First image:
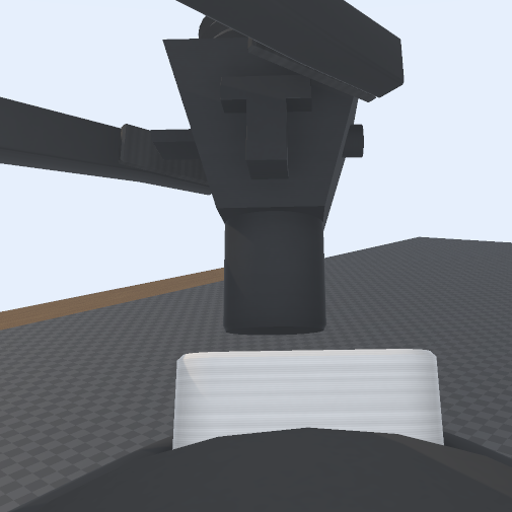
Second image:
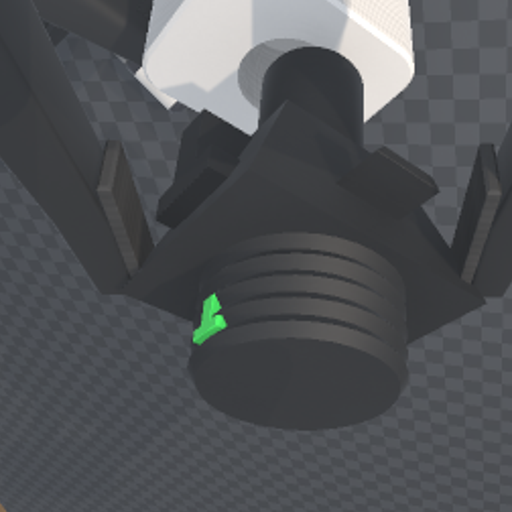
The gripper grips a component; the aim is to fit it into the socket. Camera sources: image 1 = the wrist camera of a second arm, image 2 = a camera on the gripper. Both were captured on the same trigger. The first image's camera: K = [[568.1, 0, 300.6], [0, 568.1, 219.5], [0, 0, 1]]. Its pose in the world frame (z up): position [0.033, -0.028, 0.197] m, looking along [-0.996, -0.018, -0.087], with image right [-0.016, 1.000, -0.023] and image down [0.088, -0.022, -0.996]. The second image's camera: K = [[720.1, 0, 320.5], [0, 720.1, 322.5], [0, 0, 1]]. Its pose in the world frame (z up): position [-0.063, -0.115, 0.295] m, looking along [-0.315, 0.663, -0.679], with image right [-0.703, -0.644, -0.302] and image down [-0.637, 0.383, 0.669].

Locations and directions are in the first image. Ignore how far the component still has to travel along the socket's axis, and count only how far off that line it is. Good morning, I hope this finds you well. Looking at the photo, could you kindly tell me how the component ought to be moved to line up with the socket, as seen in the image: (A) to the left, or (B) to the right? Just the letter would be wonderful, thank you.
B
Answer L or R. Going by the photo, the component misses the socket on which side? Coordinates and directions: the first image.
L
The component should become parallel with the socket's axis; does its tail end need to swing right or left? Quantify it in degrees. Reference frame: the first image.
Right, 0.3 degrees
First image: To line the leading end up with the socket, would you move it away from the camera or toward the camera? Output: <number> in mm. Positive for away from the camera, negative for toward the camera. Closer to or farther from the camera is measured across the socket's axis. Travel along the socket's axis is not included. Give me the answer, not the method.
-2.1
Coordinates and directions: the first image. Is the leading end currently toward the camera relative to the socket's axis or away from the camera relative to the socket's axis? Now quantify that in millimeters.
Away, 2.1 mm
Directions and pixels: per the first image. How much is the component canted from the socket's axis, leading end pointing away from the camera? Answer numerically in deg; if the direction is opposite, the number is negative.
2.1
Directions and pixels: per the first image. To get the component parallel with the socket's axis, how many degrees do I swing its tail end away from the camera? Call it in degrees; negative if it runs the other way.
2.1
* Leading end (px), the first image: (275, 331)
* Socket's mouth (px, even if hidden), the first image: (307, 362)
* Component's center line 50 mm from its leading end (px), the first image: (273, 103)
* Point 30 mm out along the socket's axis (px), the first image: (304, 214)
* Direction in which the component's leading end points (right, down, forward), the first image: [0.02, 0.96, -0.27]
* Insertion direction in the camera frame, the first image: [0.01, 0.95, -0.31]
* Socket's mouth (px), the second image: (287, 80)
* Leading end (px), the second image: (313, 87)
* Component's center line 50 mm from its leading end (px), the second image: (302, 292)
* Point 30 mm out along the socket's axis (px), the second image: (283, 190)
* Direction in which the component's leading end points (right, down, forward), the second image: [0.03, -0.85, 0.52]
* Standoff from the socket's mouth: 6.2 mm
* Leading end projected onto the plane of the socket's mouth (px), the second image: (313, 66)
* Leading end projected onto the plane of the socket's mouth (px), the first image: (275, 363)
